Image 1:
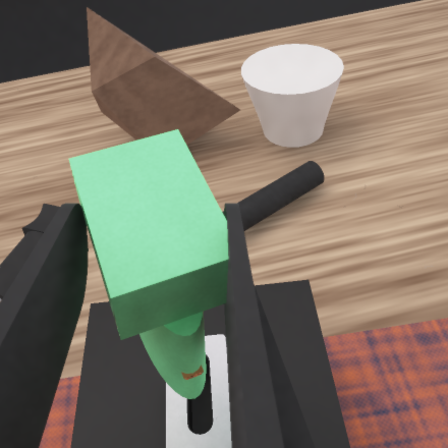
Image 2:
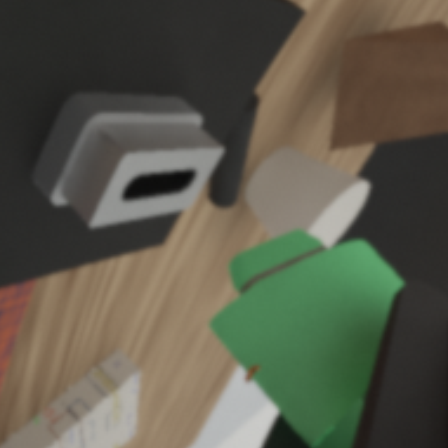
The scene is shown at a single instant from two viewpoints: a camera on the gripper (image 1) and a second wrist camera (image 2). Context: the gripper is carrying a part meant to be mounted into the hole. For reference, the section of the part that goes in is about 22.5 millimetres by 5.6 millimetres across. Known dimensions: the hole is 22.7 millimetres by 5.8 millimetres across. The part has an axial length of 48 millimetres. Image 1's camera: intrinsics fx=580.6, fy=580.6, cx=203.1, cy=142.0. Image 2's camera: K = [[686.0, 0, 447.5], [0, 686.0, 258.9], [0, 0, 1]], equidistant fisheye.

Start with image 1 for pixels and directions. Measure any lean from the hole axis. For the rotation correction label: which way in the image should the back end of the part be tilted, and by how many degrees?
Left, 3°
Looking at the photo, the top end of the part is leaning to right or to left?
right
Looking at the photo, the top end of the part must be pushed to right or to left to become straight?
left
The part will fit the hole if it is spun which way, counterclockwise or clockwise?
clockwise
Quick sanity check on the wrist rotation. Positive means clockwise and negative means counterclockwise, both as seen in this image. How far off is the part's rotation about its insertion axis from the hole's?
-18°
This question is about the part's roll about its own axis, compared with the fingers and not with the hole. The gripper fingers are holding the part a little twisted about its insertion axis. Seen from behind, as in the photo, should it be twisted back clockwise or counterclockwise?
Clockwise
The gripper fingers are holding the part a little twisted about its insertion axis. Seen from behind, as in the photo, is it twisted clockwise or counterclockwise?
Counterclockwise
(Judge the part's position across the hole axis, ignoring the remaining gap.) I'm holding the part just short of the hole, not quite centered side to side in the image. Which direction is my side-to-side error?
Leftward.
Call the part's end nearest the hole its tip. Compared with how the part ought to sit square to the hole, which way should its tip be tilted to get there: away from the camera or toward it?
Toward it
